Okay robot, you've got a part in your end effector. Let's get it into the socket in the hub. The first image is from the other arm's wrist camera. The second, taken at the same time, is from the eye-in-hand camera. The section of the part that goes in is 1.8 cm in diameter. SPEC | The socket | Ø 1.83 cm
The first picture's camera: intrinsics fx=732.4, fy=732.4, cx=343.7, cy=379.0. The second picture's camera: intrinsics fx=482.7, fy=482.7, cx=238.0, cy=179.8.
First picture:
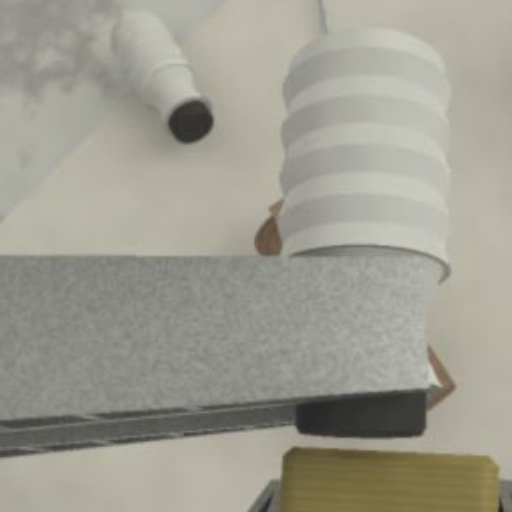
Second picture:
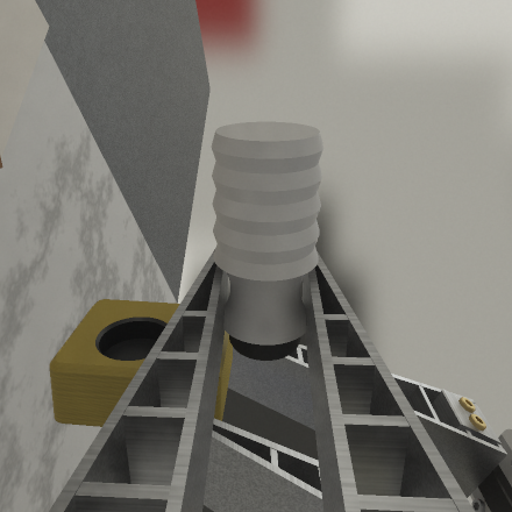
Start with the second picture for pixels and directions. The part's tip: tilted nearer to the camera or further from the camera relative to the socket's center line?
Further
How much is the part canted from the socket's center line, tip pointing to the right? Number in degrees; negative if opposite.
1
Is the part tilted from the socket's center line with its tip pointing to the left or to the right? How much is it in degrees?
Right, 1 degree
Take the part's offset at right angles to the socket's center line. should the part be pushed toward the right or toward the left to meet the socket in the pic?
toward the left
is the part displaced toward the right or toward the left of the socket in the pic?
toward the right
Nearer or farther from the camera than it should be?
nearer
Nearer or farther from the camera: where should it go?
farther
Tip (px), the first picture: x=360, y=434
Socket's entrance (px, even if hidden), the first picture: x=382, y=454
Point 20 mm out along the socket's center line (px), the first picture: x=387, y=346
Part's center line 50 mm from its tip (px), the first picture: x=366, y=96
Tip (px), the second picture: x=264, y=339
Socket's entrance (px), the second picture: x=135, y=337
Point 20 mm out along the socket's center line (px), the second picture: x=132, y=266
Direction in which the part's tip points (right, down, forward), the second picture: [0.00, 0.96, 0.29]
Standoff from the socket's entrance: 2 mm
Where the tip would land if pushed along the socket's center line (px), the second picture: x=264, y=345
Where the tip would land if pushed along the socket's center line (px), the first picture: x=359, y=447
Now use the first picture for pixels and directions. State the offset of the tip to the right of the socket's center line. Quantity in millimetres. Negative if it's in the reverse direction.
-4
